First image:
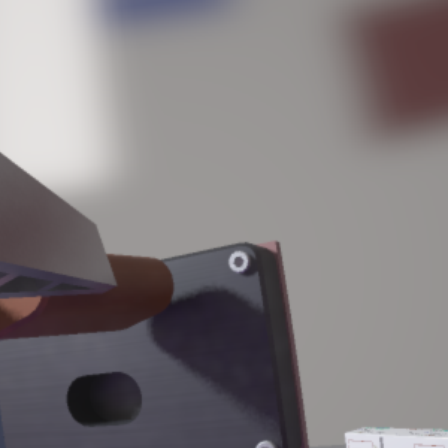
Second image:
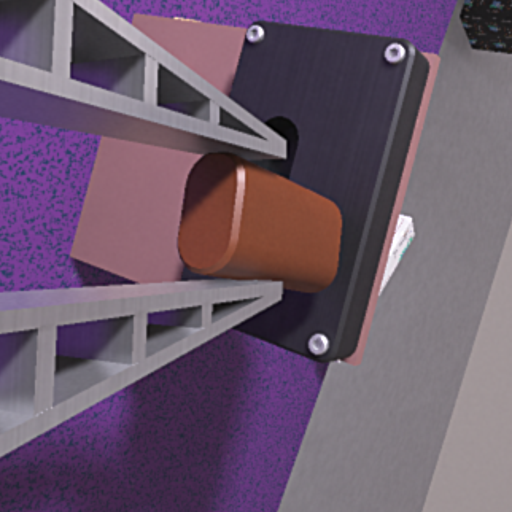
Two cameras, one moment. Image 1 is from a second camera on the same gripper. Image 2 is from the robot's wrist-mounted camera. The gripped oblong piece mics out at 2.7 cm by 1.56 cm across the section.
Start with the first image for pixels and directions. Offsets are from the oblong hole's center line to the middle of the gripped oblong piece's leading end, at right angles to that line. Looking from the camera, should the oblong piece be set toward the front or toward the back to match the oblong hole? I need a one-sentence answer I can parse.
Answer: It should be set toward the back.
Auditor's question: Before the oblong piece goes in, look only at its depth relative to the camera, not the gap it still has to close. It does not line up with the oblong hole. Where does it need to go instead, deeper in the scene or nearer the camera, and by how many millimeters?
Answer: Deeper in the scene, 21 mm
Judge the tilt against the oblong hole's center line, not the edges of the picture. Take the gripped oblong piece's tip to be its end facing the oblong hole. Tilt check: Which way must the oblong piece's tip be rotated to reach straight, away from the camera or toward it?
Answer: The tip must be rotated 5.5° away from the camera.
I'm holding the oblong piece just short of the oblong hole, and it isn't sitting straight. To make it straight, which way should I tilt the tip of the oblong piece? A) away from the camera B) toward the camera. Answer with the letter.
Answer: A
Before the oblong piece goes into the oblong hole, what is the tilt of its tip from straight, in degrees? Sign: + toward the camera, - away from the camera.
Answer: +5.5°
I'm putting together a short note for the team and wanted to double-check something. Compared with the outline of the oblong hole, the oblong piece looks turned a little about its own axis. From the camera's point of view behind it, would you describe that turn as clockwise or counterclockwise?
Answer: Counterclockwise
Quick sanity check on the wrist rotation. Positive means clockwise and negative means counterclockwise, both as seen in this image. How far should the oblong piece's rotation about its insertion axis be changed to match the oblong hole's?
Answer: 13.3°
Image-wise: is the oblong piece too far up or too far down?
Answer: Too far up
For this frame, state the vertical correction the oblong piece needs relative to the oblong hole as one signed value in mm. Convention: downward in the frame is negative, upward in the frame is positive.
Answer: -29 mm
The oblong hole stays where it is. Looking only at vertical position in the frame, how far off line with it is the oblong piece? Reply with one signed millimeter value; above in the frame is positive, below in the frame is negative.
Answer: +29 mm
